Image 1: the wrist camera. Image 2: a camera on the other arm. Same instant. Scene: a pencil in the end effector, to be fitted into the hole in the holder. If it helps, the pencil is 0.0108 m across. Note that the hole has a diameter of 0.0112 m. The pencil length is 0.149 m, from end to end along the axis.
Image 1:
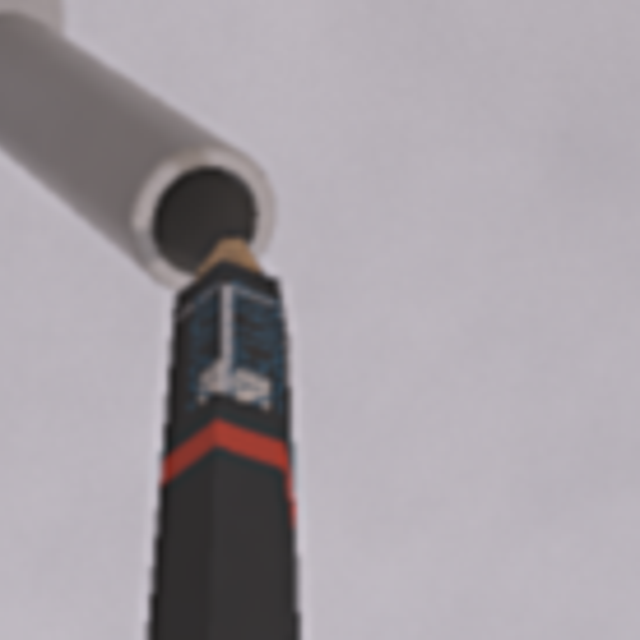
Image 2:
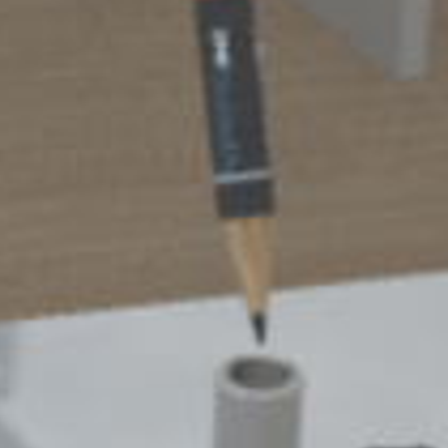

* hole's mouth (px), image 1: (205,221)
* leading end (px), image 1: (233,236)
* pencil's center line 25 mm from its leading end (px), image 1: (231,327)
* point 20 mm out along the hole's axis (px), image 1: (281,278)
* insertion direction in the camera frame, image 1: [-0.36, -0.38, 0.85]
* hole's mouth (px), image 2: (259,374)
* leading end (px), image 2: (261,344)
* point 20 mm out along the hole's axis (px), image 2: (263,267)
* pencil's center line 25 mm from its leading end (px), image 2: (244,196)
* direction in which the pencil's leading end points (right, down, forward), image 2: [0.12, 0.99, 0.07]
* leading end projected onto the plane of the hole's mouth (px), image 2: (260,376)
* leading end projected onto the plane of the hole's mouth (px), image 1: (211,220)
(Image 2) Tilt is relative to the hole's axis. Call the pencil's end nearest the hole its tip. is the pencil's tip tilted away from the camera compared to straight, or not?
no
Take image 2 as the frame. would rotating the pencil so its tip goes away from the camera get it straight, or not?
yes
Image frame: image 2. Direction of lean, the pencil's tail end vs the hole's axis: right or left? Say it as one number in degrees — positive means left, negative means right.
9
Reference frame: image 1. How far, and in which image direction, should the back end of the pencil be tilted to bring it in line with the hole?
21° to the right
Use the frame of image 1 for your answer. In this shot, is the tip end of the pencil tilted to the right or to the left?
It's tilted to the right.
